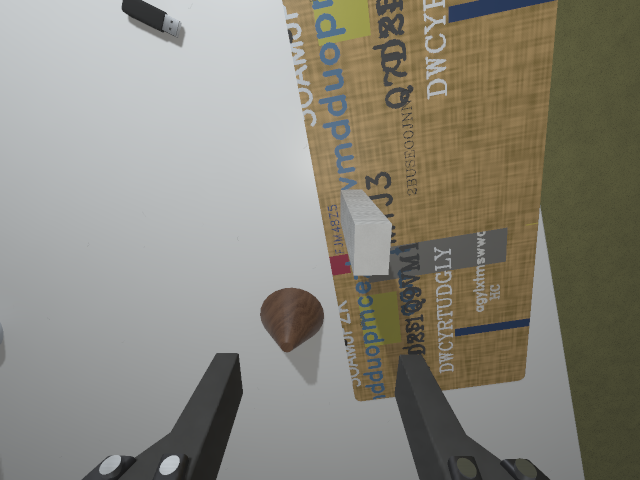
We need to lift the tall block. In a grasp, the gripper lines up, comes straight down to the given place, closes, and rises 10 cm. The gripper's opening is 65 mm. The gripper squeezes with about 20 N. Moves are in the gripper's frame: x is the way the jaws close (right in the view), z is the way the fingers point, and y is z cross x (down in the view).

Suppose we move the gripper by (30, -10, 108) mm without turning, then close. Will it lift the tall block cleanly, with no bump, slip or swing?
Yes.

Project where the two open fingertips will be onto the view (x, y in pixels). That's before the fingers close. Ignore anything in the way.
(316, 254) and (400, 255)
